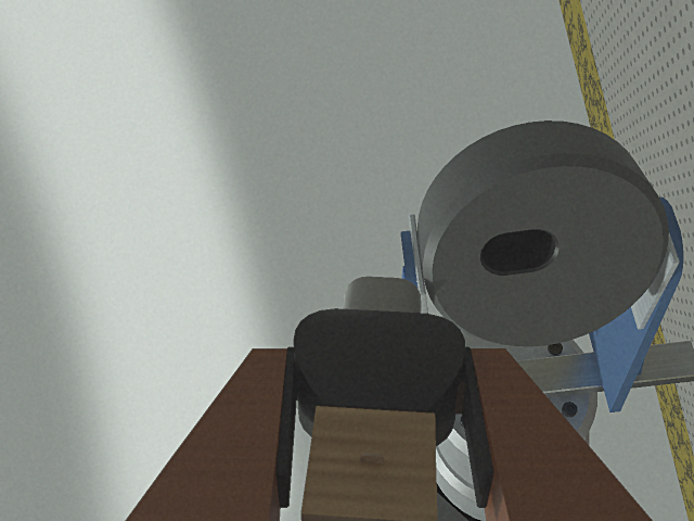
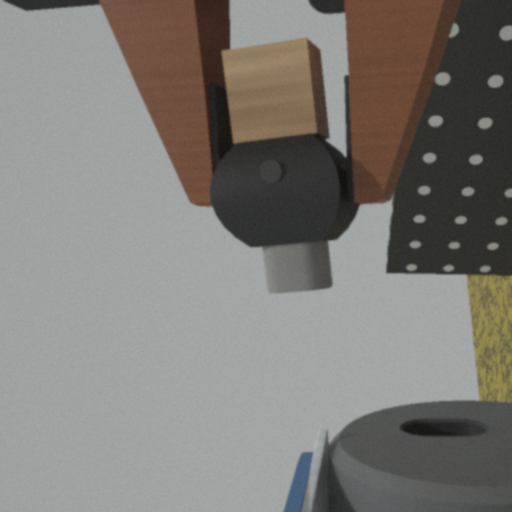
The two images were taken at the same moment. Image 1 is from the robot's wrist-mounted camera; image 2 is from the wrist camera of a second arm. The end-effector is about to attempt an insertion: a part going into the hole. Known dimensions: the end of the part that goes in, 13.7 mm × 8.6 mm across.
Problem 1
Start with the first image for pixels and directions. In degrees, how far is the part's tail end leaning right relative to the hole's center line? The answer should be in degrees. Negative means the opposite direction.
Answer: -5
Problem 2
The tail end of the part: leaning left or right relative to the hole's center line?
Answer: Left
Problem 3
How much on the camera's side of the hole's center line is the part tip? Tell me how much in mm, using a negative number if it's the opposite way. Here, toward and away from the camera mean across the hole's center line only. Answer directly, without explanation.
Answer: 17.0
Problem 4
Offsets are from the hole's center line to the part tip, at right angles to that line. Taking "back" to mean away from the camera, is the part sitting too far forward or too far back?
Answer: too far forward
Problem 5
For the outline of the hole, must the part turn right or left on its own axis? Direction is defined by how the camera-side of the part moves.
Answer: Left
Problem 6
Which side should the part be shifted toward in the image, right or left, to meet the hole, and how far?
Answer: Right, 27.5 mm
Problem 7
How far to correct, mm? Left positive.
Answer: -27.5 mm
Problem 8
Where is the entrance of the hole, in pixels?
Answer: [519, 252]
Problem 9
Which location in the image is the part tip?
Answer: [382, 294]
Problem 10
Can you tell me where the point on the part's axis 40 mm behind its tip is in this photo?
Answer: [370, 491]
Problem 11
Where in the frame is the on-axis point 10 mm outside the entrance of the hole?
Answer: [529, 282]
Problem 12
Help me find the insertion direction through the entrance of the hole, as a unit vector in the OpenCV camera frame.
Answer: [-0.01, -0.61, 0.79]
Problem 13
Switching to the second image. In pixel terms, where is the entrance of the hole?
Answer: [444, 427]
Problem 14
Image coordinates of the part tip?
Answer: [300, 290]
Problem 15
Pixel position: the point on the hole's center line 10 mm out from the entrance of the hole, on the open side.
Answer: [444, 374]
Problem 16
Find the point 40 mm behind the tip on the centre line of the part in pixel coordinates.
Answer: [276, 85]
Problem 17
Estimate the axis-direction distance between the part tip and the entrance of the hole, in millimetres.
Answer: 24.5 mm
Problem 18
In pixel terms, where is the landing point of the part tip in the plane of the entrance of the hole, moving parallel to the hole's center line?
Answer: [303, 406]
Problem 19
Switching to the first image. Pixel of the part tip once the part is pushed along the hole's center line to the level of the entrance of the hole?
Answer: [376, 217]
